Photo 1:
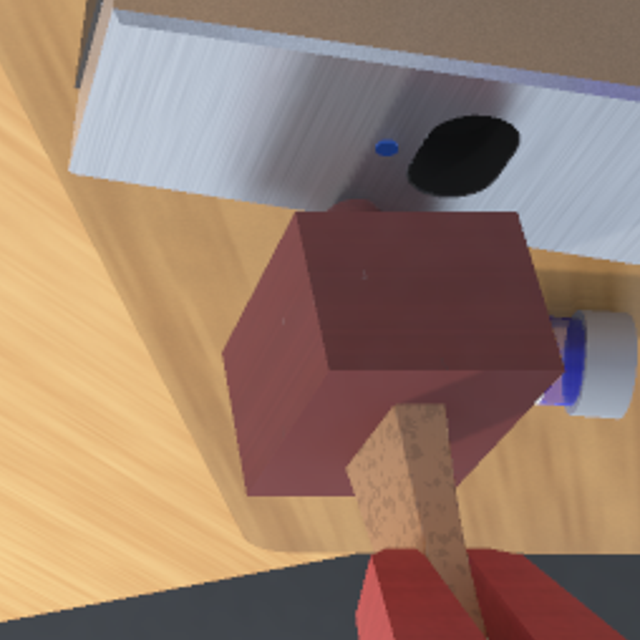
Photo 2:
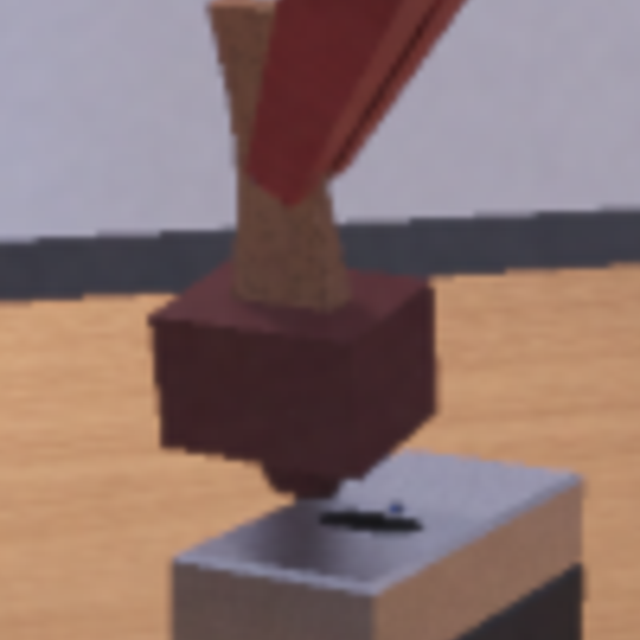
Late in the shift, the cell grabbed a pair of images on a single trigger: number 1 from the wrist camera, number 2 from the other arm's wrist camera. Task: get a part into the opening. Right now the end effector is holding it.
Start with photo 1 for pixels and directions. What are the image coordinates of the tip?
(343, 223)
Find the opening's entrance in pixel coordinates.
(462, 158)
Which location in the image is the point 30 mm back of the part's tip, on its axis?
(407, 497)
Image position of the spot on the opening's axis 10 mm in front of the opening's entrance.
(463, 246)
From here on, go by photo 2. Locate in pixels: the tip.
(305, 488)
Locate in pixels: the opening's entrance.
(370, 522)
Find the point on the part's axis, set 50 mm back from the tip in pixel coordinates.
(274, 72)
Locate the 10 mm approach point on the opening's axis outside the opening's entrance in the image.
(372, 436)
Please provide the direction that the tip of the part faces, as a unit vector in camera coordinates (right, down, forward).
[0.08, 0.88, 0.48]
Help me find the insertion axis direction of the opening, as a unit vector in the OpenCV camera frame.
[-0.01, 0.95, 0.31]
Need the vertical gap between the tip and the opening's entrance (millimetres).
0.7 mm
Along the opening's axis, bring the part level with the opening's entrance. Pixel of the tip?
(305, 494)
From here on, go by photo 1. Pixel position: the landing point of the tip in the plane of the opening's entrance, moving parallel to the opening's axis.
(343, 218)
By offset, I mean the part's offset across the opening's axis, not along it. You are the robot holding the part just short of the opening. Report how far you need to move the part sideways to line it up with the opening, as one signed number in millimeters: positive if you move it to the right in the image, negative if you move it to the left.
+10.6 mm
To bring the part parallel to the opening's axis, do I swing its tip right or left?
Right
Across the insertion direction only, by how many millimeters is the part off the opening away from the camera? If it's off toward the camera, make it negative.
+9.2 mm
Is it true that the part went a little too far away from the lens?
Yes
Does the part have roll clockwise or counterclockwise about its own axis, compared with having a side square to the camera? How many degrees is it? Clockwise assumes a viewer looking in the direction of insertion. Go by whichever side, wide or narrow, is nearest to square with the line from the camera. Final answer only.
Clockwise, 24.6 degrees
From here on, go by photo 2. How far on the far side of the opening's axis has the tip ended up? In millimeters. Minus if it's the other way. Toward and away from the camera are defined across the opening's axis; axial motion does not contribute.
11.8
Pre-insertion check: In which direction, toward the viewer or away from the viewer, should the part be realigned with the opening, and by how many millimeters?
Toward the viewer, 11.8 mm
